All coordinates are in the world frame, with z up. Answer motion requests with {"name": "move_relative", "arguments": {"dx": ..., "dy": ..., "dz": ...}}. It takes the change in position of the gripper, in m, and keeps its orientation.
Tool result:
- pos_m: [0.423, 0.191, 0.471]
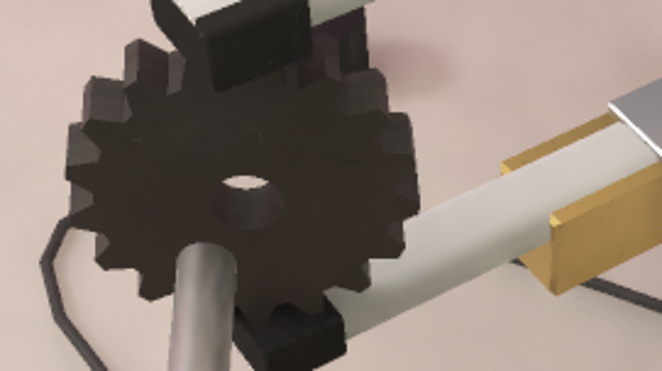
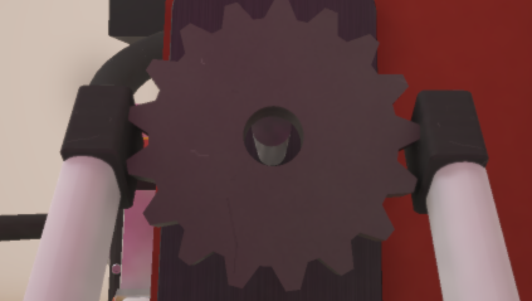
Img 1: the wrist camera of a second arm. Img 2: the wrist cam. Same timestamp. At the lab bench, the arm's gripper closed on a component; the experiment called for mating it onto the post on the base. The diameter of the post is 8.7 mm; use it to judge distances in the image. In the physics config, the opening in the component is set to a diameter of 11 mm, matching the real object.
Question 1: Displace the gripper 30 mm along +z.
{"name": "move_relative", "arguments": {"dx": 0.000, "dy": 0.000, "dz": 0.030}}
